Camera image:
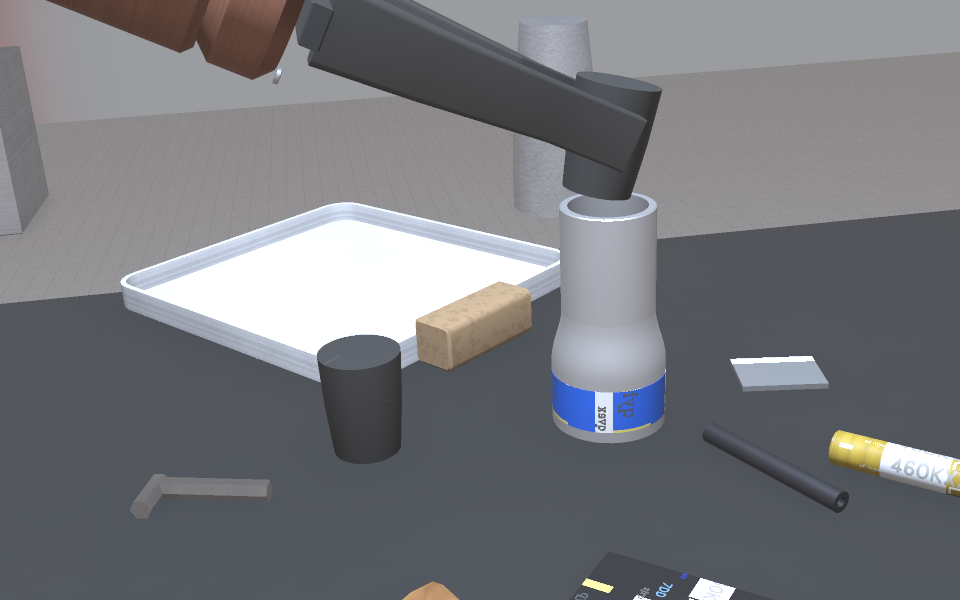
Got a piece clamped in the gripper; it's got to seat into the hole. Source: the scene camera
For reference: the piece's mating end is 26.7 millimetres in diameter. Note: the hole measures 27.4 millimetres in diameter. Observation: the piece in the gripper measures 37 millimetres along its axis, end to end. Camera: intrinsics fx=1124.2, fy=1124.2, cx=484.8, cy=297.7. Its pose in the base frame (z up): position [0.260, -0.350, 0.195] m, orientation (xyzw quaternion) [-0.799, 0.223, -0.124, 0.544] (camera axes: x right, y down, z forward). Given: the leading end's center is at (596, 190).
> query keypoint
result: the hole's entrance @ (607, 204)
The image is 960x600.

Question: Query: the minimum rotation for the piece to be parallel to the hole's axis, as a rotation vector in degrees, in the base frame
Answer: [-4, -12, 0]

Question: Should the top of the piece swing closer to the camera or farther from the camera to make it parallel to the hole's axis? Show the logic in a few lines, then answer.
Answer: If it were straight, the piece would be seen about 73° from end-on
It's seen about 77° from end-on
Its top leans 77 - 73 = 4° farther from the camera, so its leading end points closer to the camera
So: Closer

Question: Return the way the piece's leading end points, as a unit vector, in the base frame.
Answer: [-0.21, 0.07, -0.98]

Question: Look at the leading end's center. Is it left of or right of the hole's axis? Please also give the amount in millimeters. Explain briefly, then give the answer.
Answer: Leading end at (596, 190), hole at (607, 204)
Gap along the axis ≈ 4.7 mm
Pushed straight in, it lands at (596, 203)
Its miss has a component of 11.5 px left
Scale that way ≈ 2.99 px/mm
Offset = 11.5 / 2.99 = 3.8 mm
So: 3.8 mm left

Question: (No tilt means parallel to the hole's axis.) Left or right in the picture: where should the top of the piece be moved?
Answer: Left

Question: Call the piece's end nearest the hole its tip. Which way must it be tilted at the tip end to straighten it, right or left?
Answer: right

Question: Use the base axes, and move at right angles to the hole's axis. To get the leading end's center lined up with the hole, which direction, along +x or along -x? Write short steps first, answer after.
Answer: Move right ≈ 3.8 mm, along [0.82, -0.57, 0.00]
Move farther from the camera ≈ -1.4 mm, along [0.57, 0.82, 0.00]
x: 3.8 × 0.82 + -1.4 × 0.57 = 2.3 mm
So: +x
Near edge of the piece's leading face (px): (596, 198)
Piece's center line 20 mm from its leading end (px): (608, 131)
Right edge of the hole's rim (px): (649, 204)
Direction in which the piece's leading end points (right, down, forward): [-0.17, 0.93, 0.33]
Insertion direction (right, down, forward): [0.04, 0.92, 0.38]
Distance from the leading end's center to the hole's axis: 4.1 mm
